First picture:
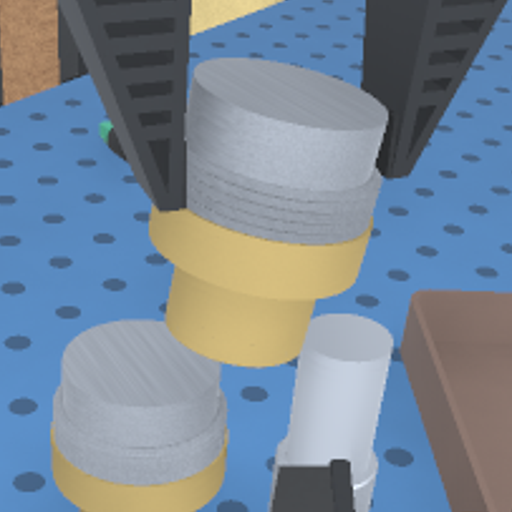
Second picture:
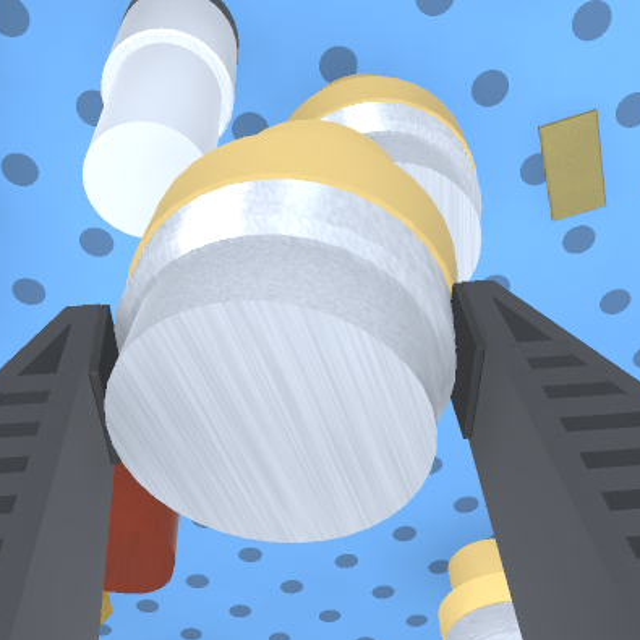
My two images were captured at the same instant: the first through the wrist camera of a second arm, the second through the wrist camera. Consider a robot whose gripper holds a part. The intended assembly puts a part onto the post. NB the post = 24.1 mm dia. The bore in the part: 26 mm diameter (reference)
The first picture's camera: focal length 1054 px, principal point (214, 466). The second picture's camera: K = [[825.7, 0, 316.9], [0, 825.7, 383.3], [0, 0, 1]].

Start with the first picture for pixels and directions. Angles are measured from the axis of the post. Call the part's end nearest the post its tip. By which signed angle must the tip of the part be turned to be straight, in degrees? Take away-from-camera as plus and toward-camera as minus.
+4°
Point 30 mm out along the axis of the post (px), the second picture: (128, 271)
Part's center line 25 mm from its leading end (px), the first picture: (255, 240)

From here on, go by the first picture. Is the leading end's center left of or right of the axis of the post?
Left
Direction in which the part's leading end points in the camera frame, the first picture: [-0.20, 0.79, 0.58]
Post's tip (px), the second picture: (148, 183)
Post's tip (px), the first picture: (347, 336)
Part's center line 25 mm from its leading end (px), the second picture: (299, 284)
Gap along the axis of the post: 4.2 mm
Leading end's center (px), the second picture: (313, 210)
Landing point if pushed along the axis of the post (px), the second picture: (312, 199)
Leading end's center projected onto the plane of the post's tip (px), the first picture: (232, 344)

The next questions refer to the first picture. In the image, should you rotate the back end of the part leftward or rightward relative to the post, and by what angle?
Leftward, 7°

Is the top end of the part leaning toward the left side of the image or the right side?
Right side
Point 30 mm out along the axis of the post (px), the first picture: (365, 232)
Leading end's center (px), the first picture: (234, 330)

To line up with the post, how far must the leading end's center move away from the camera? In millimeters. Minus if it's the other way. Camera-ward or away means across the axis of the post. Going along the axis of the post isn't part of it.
10.5

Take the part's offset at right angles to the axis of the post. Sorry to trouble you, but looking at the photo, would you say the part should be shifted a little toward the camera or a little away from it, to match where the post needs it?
away
